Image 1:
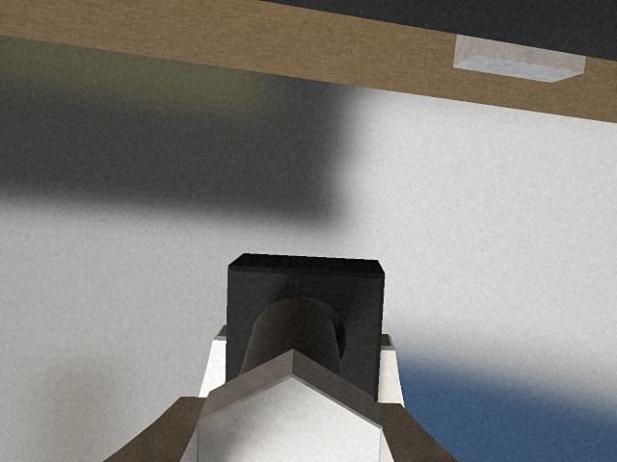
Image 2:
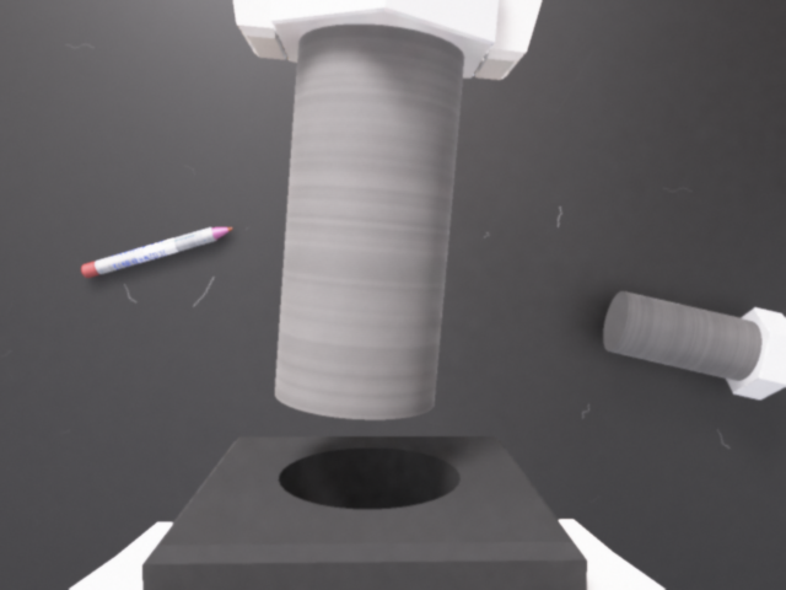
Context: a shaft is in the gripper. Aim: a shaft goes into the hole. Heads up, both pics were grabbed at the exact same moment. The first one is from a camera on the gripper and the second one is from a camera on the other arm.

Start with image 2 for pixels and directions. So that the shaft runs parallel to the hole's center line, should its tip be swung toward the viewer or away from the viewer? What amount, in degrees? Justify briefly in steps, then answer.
Tip at (355, 396)
50 mm back along its center line: (374, 144)
If it were straight, that would be at (356, 145)
The difference has a component of 1.6 px toward the viewer
At about 0.97 px/mm, that's 1.6 / 0.97 = 1.6 mm
Its back end leans asin(1.6 / 50) = 2° that way, so its tip points away from the viewer
=> 2° toward
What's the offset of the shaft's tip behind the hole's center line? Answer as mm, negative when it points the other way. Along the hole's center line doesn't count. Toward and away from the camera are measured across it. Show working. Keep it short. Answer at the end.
Image 2: tip at (355, 396), hole at (369, 474)
Image 1: tip at (293, 338), hole at (303, 338)
Let g be the gap along the axis, d the offset away from image 2's camera, and s the offset to the right in image 2
s ≈ -3.0 mm
In image 2 it looks 15.0 mm out along the axis: 0.95 g + 0.32 d = 15.0
In image 1 it looks 0.7 mm out along the axis: 0.32 g - 0.94 d - 0.15 s = 0.7
Solving: g = 14.2 mm, d = 4.6 mm
=> +4.6
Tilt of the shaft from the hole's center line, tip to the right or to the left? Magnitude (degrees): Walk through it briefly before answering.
Tip at (355, 396)
50 mm back along its center line: (374, 144)
If it were straight, that would be at (356, 145)
The difference has a component of 18.2 px to the right
At about 5.11 px/mm, that's 18.2 / 5.11 = 3.6 mm
Its back end leans asin(3.6 / 50) = 4° that way, so its tip points to the left
=> 4° left
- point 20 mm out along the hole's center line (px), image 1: (300, 356)
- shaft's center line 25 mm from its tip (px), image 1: (292, 365)
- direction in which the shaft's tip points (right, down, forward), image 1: [-0.02, -0.14, 0.99]
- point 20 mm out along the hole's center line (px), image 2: (370, 372)
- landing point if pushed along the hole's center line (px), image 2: (354, 466)
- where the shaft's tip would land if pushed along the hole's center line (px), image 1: (296, 327)
